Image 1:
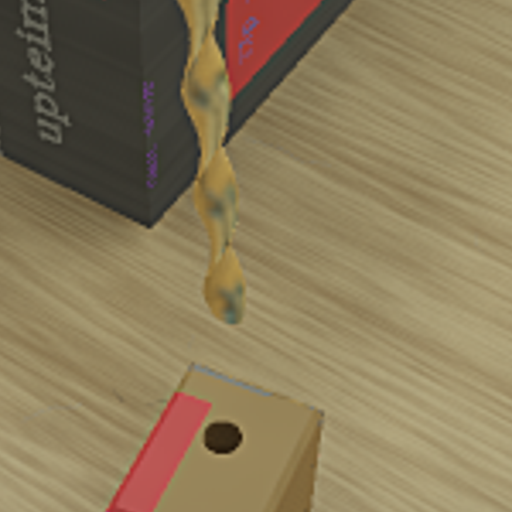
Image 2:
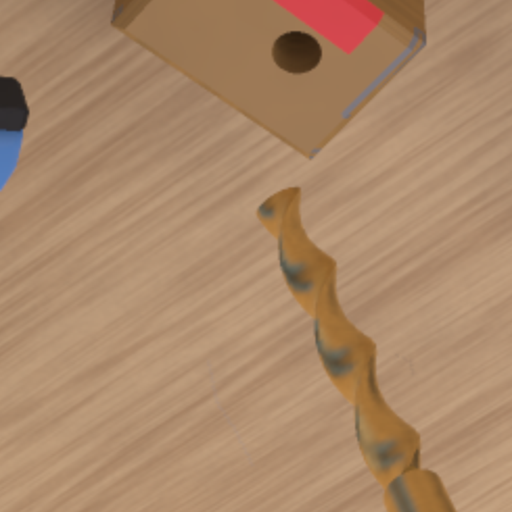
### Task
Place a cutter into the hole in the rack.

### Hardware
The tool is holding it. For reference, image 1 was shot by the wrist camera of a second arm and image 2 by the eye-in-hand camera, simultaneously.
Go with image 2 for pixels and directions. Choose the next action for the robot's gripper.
Tilt the cutter's tail end 16° to the left, pivoting on its leading end. Move the cutter 1.0 mm to the right. Then push it straight in.
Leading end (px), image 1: [226, 315]
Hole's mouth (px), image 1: [222, 437]
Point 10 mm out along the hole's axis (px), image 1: [223, 383]
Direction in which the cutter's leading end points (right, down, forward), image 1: [0.07, 0.77, 0.64]
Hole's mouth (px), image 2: [296, 52]
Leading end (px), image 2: [278, 202]
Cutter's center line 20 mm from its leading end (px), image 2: [352, 361]
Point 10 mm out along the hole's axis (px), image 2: [294, 116]
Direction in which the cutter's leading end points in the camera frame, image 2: [-0.38, -0.59, 0.71]
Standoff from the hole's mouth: 22.2 mm
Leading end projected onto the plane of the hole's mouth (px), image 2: [285, 51]
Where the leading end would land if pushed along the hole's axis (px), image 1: [223, 445]
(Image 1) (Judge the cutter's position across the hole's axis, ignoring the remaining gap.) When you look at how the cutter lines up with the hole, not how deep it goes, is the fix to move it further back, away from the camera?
Yes
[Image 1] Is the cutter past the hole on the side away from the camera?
No
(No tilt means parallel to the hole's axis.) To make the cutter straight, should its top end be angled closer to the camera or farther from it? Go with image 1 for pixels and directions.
It should be angled closer to the camera.
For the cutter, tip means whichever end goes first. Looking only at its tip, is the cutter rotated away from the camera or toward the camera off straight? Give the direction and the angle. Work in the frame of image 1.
Toward the camera, 15°
